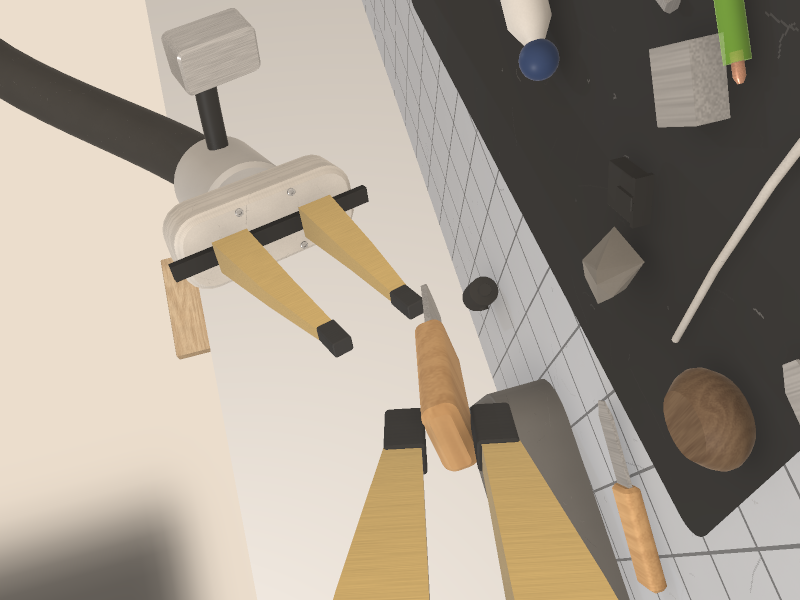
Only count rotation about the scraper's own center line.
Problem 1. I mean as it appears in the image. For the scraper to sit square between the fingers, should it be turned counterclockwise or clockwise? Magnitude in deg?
clockwise, 20°
